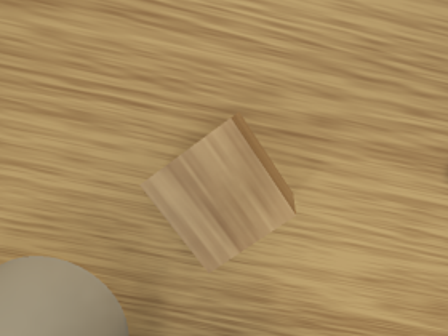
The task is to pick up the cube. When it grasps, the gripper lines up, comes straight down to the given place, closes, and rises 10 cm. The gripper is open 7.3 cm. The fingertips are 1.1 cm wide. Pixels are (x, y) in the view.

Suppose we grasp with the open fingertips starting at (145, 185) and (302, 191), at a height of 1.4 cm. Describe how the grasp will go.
It's held firmly, and lifts cleanly.
